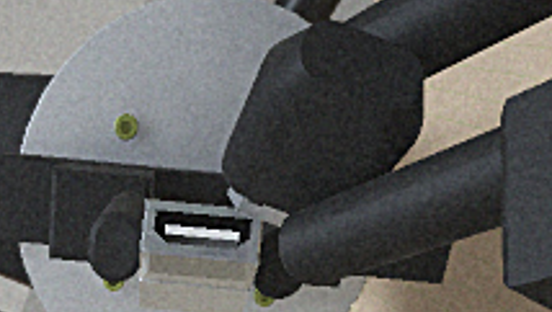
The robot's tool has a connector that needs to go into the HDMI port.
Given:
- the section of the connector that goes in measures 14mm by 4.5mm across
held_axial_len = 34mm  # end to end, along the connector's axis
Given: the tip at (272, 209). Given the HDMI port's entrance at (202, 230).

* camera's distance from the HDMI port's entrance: 13.8 cm
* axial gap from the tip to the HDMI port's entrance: 3.3 mm
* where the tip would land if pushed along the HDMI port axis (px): (269, 219)

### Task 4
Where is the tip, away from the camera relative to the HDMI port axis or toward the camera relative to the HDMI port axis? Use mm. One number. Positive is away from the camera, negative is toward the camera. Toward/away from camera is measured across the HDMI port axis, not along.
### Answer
3.9

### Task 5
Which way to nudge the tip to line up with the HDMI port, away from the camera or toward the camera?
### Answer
toward

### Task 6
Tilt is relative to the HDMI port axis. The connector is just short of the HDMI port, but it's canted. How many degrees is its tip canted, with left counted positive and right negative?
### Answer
+7°

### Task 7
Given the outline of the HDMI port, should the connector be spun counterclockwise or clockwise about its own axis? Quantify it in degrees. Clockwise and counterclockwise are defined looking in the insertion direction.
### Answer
counterclockwise, 12°

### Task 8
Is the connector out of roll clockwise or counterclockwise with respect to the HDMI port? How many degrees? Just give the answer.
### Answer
clockwise, 12°
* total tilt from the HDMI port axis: 7°
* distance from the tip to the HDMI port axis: 10.1 mm
